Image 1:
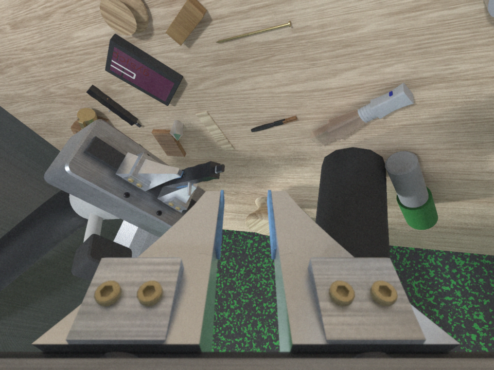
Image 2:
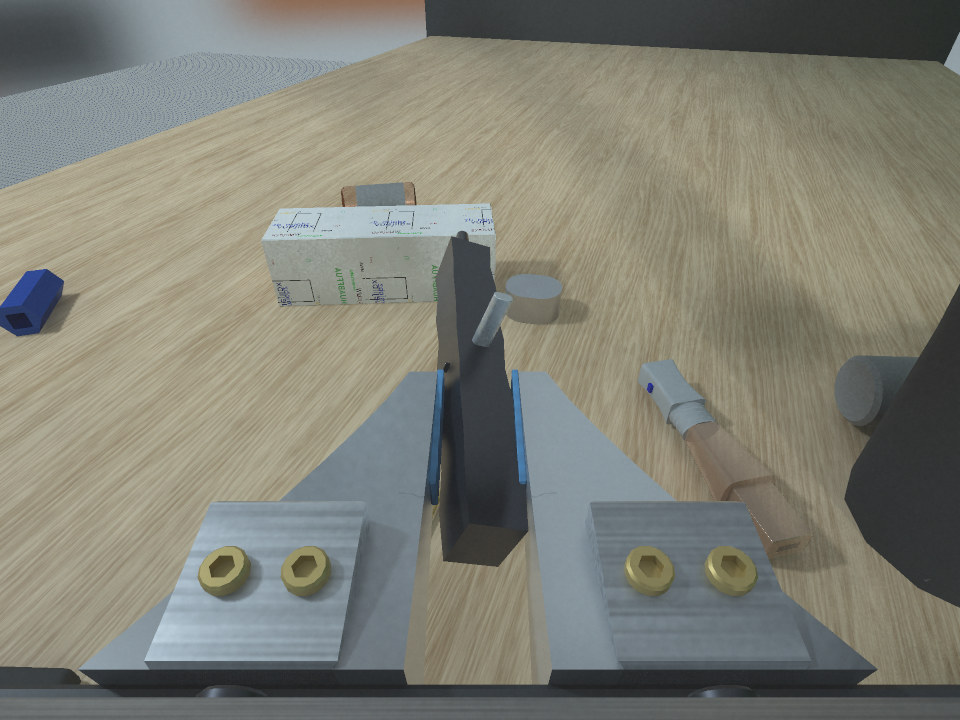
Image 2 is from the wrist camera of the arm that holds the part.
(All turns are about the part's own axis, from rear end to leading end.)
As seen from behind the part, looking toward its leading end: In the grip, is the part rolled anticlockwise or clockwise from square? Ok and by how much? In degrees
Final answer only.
clockwise, 20 deg
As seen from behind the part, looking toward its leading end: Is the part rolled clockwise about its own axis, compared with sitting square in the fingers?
yes
